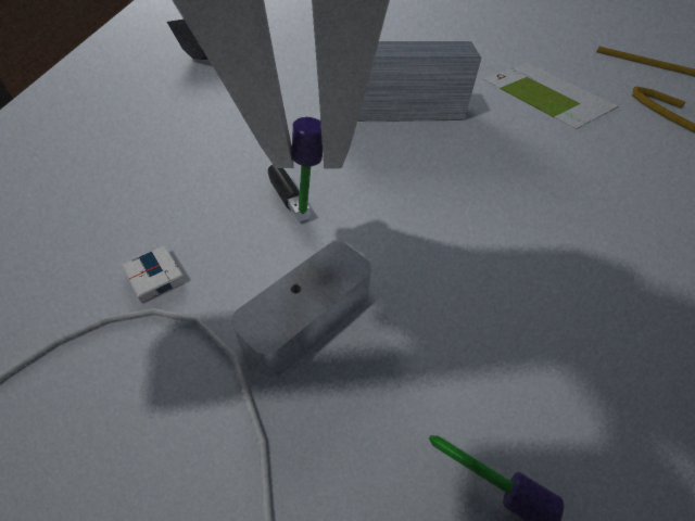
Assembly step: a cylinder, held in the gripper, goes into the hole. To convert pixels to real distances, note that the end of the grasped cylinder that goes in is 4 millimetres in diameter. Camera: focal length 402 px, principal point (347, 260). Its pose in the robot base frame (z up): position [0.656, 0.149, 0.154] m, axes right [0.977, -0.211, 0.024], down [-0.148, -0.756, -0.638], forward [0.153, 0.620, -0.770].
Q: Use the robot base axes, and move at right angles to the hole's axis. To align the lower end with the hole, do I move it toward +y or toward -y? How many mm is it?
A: 34.5 mm -y
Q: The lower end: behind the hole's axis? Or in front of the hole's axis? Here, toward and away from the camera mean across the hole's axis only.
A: Behind
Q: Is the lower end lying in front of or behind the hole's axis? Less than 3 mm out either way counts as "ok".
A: Behind
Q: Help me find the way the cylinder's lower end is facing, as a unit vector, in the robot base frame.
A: [-0.12, 0.00, -0.99]
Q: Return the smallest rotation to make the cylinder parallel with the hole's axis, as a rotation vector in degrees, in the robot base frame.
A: [0, -7, 0]
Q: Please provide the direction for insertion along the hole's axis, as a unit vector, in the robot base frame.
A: [0.00, 0.00, -1.00]
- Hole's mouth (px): (296, 288)
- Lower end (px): (302, 213)
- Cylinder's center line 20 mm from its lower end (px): (305, 177)
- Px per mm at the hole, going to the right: 2.5
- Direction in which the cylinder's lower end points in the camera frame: [-0.14, 0.65, 0.74]
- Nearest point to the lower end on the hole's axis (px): (294, 276)
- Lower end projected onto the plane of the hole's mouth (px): (303, 226)
